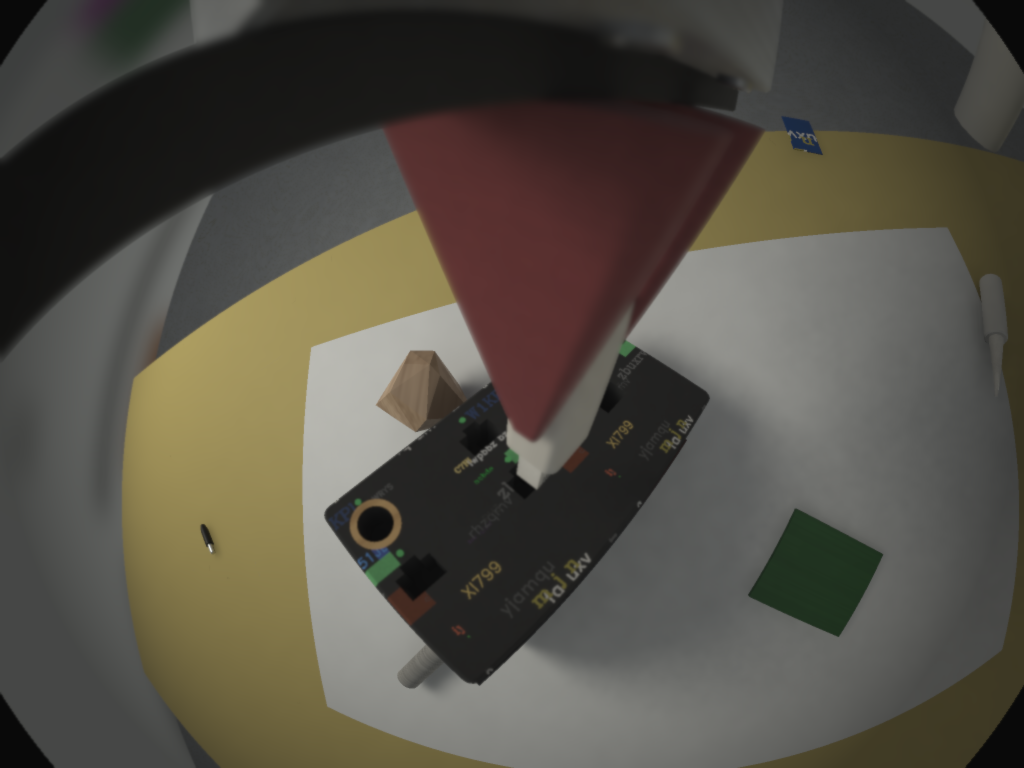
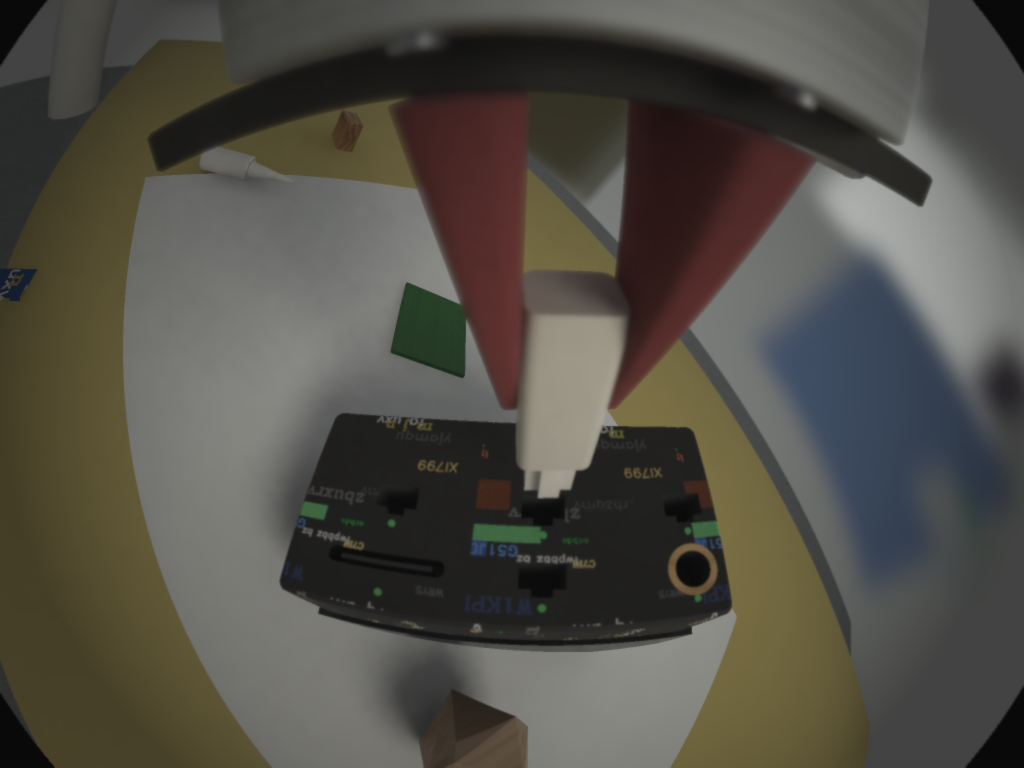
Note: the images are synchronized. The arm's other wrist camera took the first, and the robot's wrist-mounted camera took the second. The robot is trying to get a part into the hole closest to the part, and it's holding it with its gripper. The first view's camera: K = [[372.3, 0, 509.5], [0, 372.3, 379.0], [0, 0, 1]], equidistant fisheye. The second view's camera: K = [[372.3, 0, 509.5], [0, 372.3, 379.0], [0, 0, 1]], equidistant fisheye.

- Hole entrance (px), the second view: [543, 506]
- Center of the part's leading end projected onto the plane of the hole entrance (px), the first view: [537, 484]
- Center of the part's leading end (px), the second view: [546, 479]
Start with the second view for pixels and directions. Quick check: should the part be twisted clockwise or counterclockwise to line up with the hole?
clockwise
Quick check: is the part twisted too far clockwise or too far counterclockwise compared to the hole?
counterclockwise
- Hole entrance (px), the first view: [529, 477]
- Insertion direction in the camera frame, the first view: [-0.02, 0.65, 0.76]
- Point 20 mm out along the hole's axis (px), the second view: [549, 471]
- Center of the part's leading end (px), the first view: [540, 466]
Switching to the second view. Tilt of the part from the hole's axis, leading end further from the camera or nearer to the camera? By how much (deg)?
Nearer, 1°
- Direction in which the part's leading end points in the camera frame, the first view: [-0.04, 0.64, 0.77]
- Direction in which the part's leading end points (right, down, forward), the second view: [0.00, 0.71, 0.70]
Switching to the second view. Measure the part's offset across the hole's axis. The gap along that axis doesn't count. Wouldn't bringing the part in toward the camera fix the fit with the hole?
Yes
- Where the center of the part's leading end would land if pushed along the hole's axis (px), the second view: [543, 497]
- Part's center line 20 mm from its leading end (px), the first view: [550, 425]
